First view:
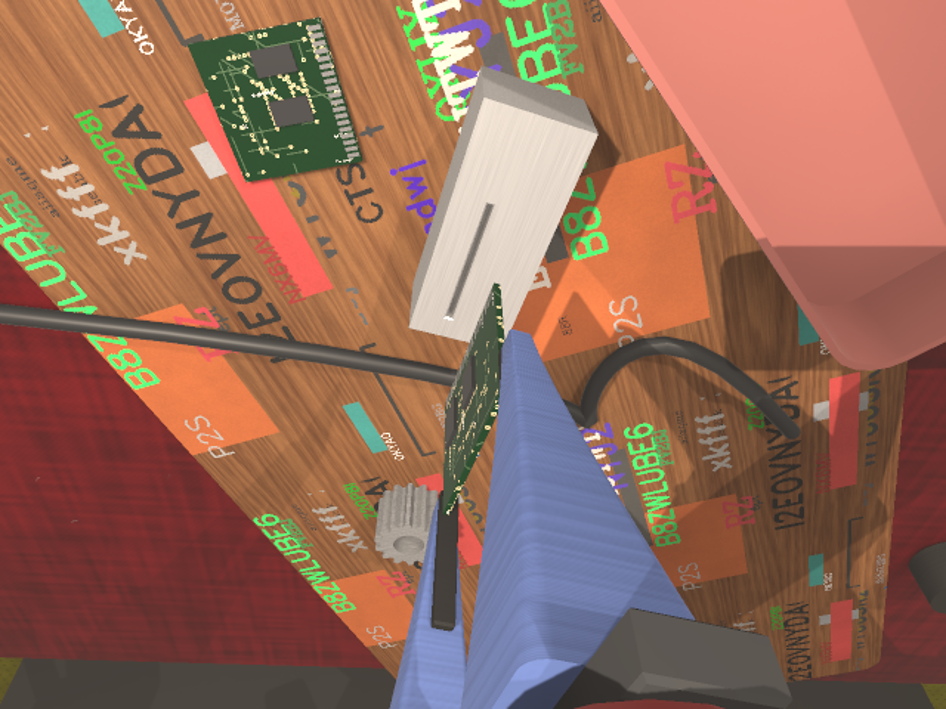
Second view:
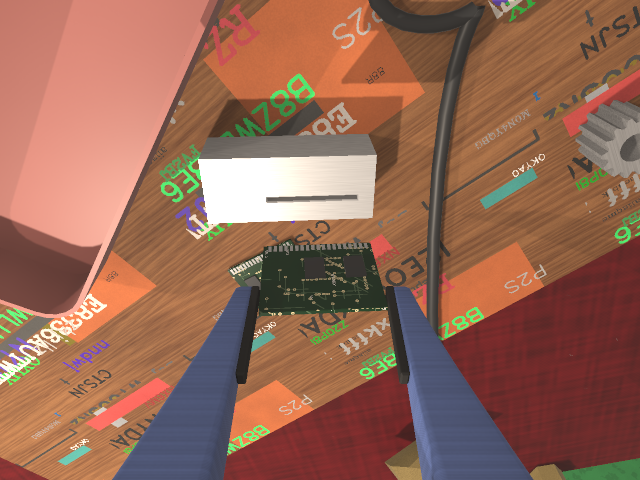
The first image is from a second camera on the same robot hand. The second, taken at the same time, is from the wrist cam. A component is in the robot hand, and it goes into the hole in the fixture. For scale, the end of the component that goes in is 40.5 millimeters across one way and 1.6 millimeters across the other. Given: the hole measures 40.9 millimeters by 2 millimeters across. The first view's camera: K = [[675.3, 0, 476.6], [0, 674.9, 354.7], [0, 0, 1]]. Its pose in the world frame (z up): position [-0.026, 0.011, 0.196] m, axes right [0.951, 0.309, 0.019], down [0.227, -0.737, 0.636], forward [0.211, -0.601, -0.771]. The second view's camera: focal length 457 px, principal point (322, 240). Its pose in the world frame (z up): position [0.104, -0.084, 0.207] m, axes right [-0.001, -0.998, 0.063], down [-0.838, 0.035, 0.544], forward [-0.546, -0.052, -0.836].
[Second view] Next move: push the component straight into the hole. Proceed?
Yes. It's lined up and straight, so slide it straight in.
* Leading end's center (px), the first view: (470, 347)
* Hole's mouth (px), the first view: (468, 265)
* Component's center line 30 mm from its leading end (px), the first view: (472, 433)
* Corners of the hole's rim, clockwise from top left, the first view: (487, 204), (494, 206), (452, 318), (446, 317)
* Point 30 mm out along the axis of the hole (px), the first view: (469, 326)
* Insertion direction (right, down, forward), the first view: [-0.02, -0.64, 0.77]
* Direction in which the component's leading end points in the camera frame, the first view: [-0.02, -0.64, 0.77]
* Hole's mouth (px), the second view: (312, 198)
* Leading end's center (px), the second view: (317, 245)
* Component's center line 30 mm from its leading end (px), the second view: (322, 296)
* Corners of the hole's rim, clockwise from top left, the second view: (267, 198), (357, 195), (357, 199), (267, 202)
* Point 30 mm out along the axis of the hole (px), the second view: (316, 234)
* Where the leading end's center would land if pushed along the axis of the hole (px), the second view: (312, 198)
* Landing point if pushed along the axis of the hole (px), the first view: (469, 265)

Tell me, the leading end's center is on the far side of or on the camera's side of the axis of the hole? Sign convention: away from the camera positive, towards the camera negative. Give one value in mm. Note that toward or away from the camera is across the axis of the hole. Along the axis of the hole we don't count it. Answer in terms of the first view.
0
